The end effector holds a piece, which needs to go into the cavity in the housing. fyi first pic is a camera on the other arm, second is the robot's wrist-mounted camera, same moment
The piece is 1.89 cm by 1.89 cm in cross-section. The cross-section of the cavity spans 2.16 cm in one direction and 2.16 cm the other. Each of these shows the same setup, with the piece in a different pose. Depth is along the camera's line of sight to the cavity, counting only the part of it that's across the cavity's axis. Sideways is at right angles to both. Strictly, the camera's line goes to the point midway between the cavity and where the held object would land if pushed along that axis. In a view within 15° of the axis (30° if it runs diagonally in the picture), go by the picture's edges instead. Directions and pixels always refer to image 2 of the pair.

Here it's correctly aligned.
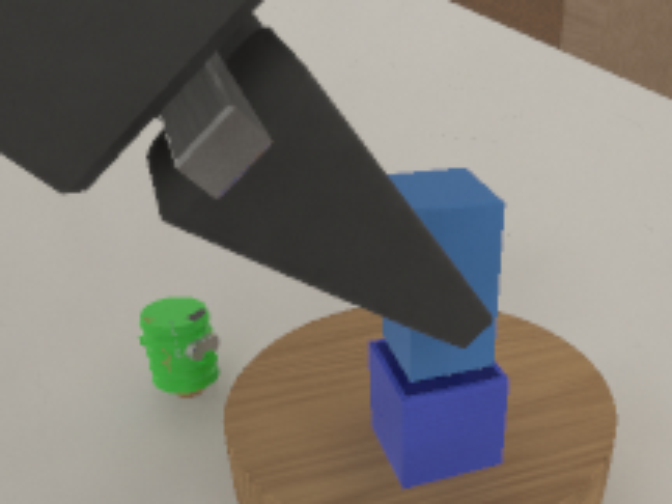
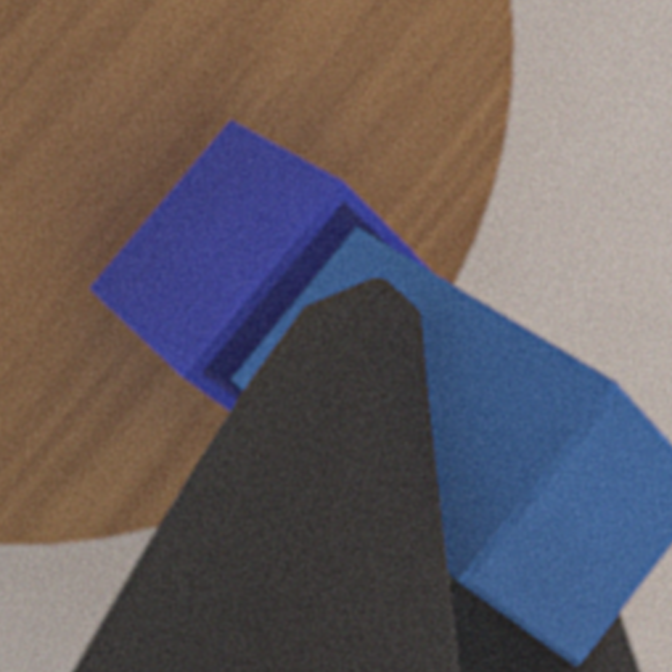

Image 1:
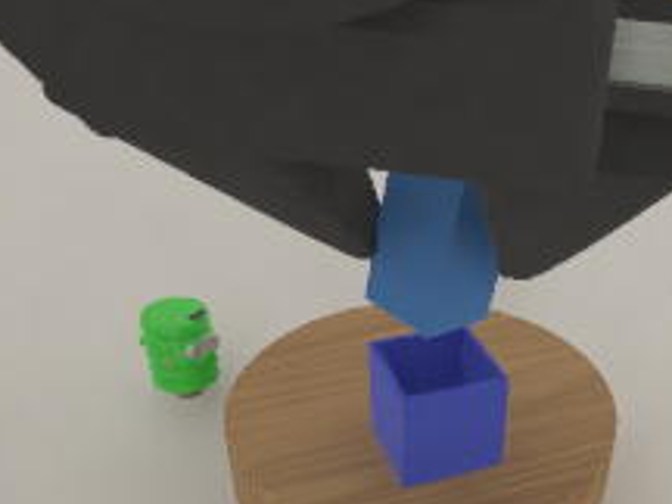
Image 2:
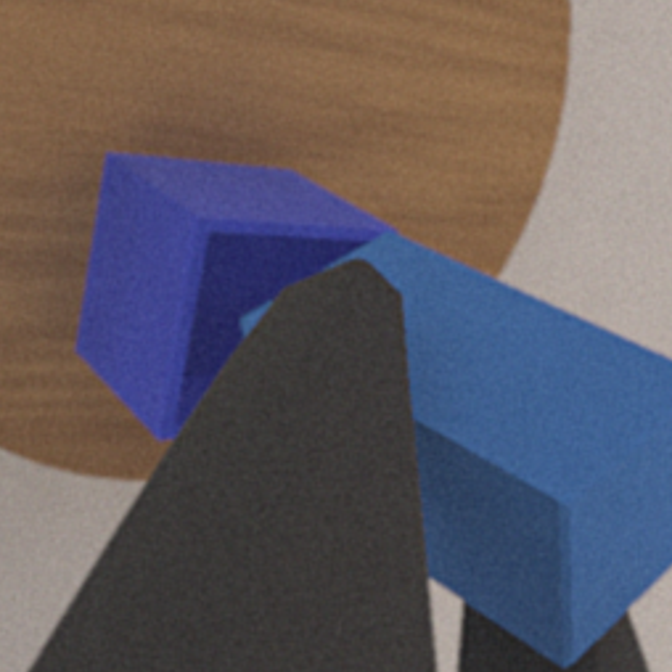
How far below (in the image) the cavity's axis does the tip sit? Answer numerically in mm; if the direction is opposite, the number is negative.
-1.4
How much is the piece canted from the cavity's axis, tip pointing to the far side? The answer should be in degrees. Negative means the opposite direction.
-10
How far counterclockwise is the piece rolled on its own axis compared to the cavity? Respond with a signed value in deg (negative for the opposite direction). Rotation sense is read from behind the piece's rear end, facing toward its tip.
+26
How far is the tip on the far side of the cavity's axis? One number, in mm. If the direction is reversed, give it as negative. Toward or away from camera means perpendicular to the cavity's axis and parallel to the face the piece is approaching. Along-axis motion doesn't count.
-2.9
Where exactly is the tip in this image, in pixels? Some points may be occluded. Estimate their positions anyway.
(327,350)
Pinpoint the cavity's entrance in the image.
(282,332)
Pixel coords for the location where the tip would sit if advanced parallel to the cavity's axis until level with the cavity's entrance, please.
(272,309)
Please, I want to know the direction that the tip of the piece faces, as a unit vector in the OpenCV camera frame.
[-0.72, -0.37, 0.59]

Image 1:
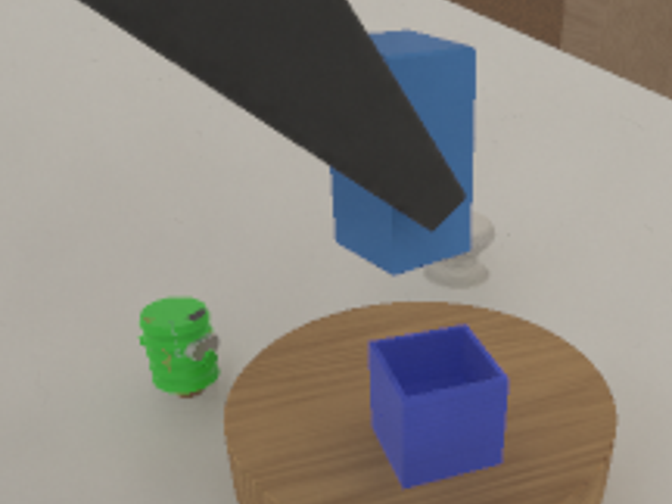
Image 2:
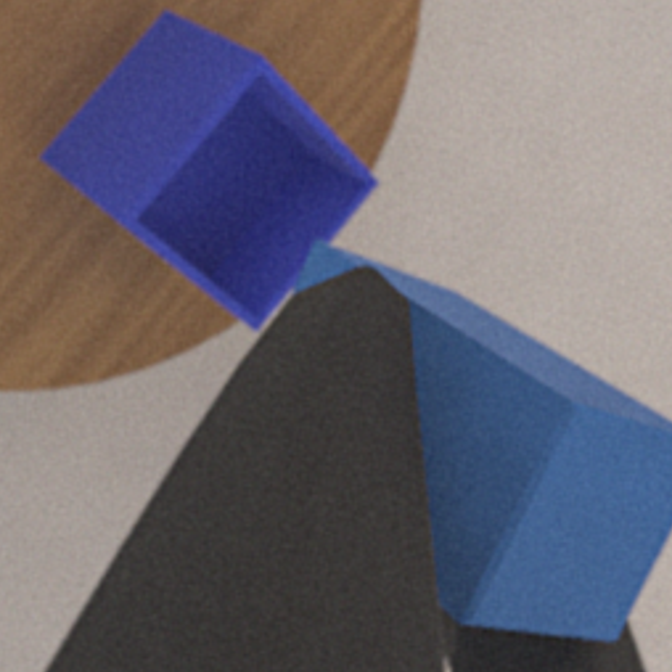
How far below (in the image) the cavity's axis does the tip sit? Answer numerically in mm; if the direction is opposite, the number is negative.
+7.7
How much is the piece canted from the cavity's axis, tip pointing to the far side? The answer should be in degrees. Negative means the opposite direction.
+2
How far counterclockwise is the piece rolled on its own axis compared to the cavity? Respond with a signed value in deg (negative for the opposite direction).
+19
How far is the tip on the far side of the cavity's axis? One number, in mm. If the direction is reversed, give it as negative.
-0.6
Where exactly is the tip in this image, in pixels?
(347,349)
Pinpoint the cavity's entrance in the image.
(258,201)
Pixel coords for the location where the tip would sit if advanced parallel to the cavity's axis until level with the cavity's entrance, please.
(217,252)
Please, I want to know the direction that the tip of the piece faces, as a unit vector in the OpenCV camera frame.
[-0.57, -0.38, 0.73]

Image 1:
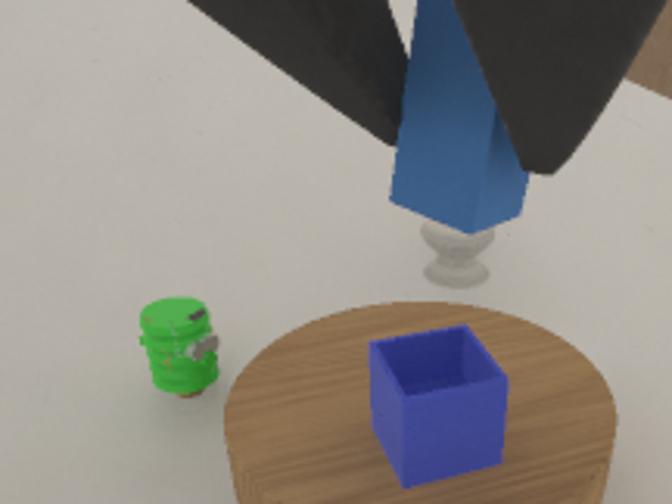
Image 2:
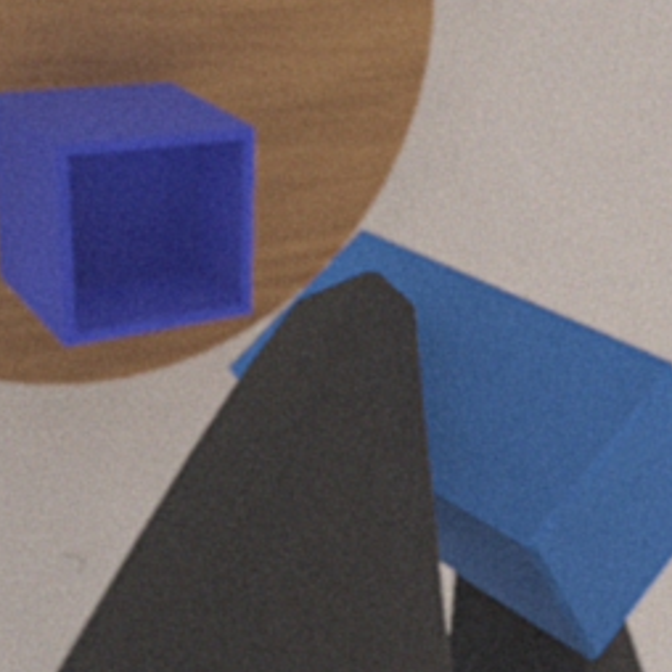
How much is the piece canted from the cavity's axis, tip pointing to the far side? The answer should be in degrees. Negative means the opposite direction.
-7
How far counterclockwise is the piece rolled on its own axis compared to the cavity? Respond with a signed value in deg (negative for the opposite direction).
+34
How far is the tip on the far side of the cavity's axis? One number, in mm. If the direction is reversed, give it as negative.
+3.0
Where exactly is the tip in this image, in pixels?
(333,355)
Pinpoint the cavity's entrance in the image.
(160,235)
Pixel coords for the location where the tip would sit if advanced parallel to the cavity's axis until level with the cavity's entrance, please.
(183,242)
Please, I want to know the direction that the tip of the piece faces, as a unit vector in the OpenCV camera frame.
[-0.69, -0.34, 0.64]

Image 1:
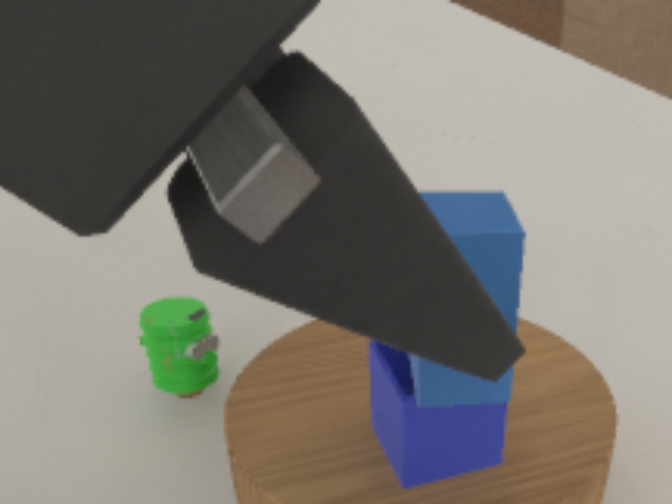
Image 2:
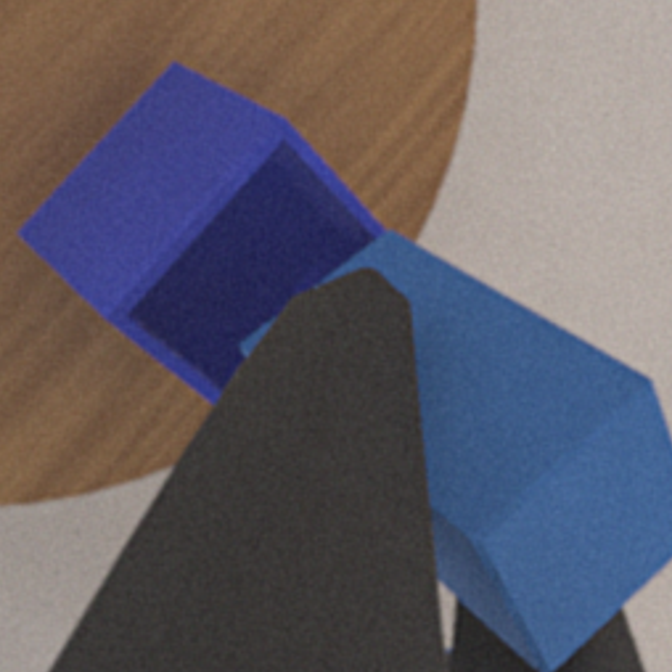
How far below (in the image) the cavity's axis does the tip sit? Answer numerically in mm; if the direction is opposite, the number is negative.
+0.3
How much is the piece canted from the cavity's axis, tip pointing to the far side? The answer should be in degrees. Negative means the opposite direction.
0
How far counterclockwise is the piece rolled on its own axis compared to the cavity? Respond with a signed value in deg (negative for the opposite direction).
-14
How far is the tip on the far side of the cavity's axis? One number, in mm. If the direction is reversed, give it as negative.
+10.6
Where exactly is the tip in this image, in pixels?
(350,352)
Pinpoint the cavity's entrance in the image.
(276,293)
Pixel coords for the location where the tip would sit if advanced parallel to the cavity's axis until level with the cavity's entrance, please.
(343,346)
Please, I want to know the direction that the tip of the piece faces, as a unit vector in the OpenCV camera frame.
[-0.57, -0.38, 0.73]
